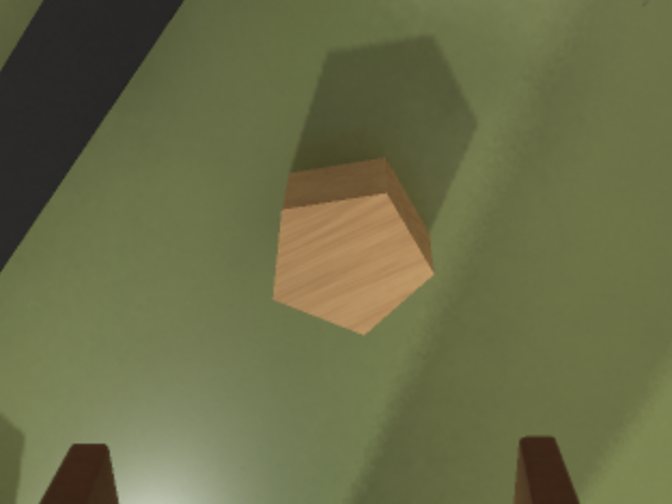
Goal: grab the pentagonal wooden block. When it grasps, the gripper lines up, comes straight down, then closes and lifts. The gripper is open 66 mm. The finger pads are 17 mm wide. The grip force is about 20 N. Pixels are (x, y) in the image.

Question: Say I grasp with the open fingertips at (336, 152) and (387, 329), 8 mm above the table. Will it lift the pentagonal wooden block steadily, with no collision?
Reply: Yes.
